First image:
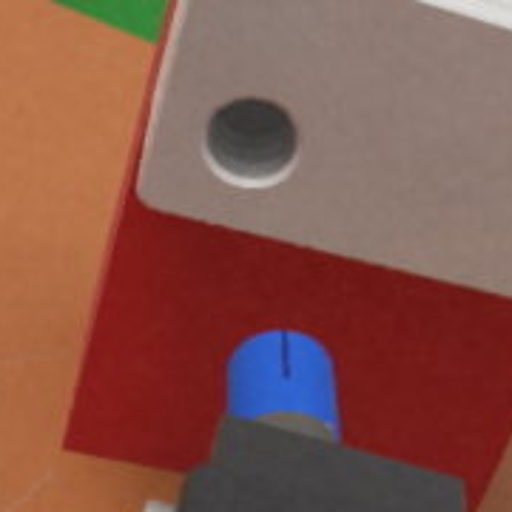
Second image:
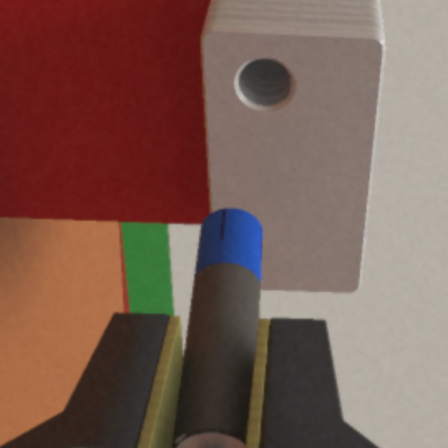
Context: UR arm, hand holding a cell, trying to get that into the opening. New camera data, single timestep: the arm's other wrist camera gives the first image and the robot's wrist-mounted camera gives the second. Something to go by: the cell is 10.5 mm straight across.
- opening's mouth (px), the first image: (252, 142)
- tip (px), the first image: (280, 372)
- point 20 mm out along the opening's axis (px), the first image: (248, 225)
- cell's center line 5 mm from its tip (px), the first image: (281, 401)
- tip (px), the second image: (231, 230)
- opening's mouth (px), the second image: (265, 85)
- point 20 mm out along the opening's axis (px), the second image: (258, 138)
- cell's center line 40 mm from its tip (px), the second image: (214, 428)
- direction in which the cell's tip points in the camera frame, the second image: [-0.04, -0.66, 0.75]
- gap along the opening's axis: 0.0416 m
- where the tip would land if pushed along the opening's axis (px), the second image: (250, 103)
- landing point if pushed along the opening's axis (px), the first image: (281, 174)

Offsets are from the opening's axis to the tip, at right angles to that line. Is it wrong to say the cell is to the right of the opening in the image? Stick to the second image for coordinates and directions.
Yes

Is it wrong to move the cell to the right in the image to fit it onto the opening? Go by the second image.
No

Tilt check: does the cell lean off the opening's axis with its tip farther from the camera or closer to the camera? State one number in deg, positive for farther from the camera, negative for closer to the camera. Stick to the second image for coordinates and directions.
-1

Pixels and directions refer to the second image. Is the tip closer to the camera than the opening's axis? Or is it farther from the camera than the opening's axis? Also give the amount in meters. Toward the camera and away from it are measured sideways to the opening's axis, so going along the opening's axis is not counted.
farther, 0.0049 m

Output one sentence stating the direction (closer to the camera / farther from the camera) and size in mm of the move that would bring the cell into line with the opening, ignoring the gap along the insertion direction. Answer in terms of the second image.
Move it 4.9 mm closer to the camera.

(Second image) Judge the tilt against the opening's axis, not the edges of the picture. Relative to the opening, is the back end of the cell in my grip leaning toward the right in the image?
Yes

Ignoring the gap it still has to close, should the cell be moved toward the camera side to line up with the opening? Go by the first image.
Yes

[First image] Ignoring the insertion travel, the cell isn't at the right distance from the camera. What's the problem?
It's too far from the camera.
